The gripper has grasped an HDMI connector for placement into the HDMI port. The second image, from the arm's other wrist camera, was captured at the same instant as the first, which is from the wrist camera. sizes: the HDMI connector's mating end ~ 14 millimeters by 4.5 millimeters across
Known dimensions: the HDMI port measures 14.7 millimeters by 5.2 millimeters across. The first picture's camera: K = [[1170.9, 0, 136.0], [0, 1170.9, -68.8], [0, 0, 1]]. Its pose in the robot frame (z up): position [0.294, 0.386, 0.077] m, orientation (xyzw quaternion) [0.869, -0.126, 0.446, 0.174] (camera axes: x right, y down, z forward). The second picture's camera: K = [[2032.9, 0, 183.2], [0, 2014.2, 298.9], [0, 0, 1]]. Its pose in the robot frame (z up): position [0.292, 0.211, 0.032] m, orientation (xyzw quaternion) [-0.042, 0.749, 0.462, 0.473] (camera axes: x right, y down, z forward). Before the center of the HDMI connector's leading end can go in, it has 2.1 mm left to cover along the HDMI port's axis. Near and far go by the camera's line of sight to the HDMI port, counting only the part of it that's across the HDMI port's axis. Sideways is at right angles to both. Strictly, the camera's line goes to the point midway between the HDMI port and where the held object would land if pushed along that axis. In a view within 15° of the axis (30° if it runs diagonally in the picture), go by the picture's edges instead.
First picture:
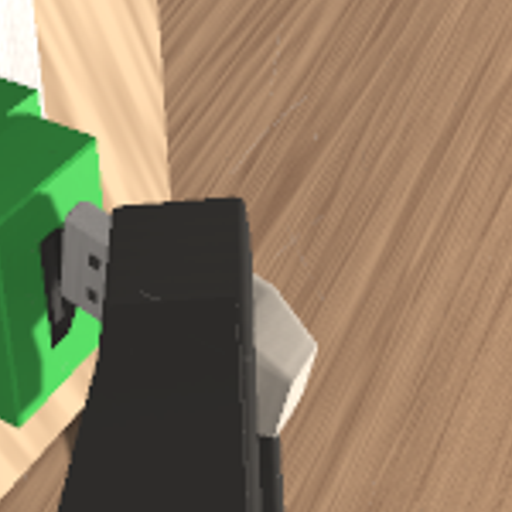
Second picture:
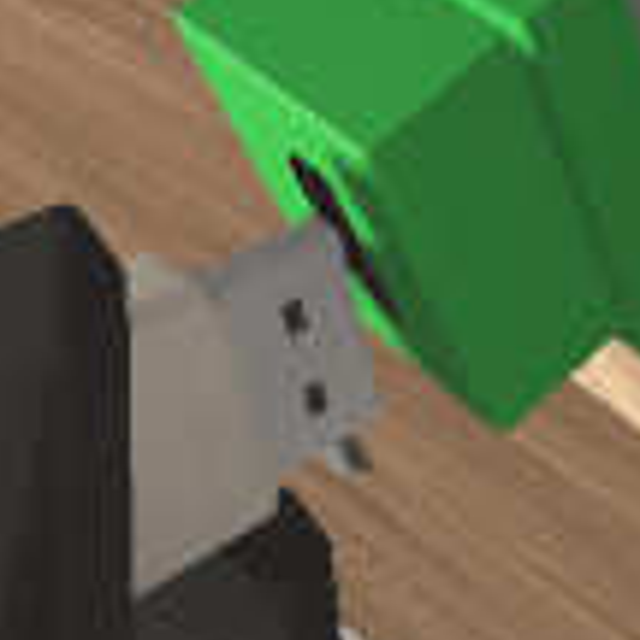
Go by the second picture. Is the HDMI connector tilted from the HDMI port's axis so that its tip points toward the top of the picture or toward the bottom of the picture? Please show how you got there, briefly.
Tip at (341, 310)
10 mm back along its center line: (205, 388)
If it were straight, that would be at (218, 418)
The difference has a component of 31.3 px toward the top of the picture
At about 16.83 px/mm, that's 31.3 / 16.83 = 1.9 mm
Its tail end leans asin(1.9 / 10) = 11° that way, so its tip points toward the bottom of the picture
Answer: down
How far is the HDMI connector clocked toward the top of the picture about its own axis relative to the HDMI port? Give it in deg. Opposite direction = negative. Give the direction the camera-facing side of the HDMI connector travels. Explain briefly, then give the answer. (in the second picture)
Across its tip, its midline runs from (318, 215) to (363, 399)
Matched to the HDMI port, that would run from (329, 223) to (353, 390)
So it's rolled about 9° toward the top of the picture
Answer: 9
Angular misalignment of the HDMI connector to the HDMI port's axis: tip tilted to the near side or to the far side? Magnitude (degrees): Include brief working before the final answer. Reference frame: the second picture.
If it were straight, the HDMI connector would be seen about 80° from end-on
It's seen about 68° from end-on
Its tail end leans 80 - 68 = 12° to the near side, so its tip points to the far side
Answer: far side, 12 degrees
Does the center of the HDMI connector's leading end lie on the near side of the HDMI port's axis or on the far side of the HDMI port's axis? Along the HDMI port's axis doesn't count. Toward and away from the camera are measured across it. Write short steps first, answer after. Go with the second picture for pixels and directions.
The second picture: tip at (341, 310), HDMI port at (341, 233)
The first picture: tip at (73, 242), HDMI port at (60, 283)
Let g be the gap along the axis, d the offset away from the second picture's camera, and s the offset downward in the second picture
s ≈ 3.4 mm
In the second picture it looks 3.0 mm out along the axis: 0.98 g + 0.2 d = 3.0
In the first picture it looks -4.4 mm across the axis (down is positive): -0.99 d + 0.17 s = -4.4
Solving: g = 2.0 mm, d = 5.0 mm
Answer: far side
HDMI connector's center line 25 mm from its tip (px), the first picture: (276, 379)
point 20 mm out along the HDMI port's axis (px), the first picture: (217, 353)
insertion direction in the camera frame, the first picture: [-0.82, -0.19, 0.54]
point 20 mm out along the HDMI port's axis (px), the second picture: (81, 460)
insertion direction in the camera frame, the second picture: [0.75, -0.65, 0.13]
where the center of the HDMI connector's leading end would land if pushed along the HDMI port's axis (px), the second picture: (367, 288)
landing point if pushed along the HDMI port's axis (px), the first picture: (58, 235)
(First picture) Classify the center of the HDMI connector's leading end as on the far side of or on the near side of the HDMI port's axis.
near side
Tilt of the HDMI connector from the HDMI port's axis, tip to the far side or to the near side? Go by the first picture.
near side
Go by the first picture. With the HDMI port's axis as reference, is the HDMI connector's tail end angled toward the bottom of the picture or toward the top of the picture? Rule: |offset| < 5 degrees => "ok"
down
